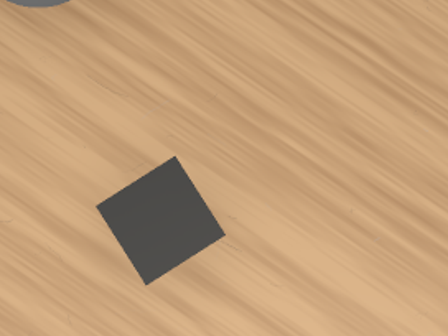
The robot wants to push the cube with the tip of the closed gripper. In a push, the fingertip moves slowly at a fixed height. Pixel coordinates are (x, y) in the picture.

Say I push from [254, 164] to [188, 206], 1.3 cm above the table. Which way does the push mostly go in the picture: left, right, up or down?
left

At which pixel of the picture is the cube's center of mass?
[162, 223]

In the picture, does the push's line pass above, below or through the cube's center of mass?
Through it

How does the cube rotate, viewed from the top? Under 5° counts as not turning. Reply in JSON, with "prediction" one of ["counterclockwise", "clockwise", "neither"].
{"prediction": "neither"}
